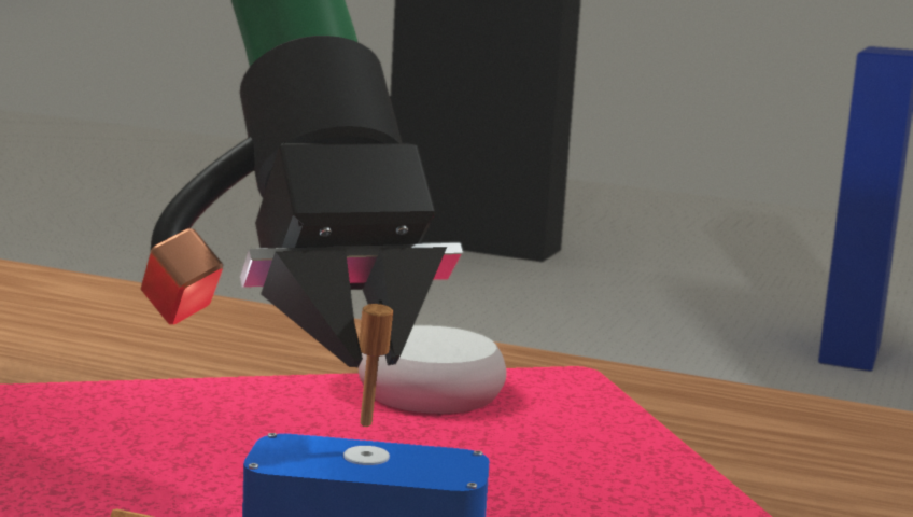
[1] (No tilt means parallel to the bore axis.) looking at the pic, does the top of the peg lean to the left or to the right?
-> right
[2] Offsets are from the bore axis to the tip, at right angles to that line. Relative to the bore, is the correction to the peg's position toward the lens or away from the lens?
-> Toward the lens
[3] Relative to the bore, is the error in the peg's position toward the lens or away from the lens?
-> Away from the lens
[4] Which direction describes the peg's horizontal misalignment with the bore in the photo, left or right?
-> Left
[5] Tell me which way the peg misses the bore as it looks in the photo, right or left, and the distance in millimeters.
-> Left, 1.0 millimeters
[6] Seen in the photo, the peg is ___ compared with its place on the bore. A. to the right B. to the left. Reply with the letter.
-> B
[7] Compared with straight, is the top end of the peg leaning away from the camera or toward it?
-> Toward
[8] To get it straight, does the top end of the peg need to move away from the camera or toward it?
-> Away
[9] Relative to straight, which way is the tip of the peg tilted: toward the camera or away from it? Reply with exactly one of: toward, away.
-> away
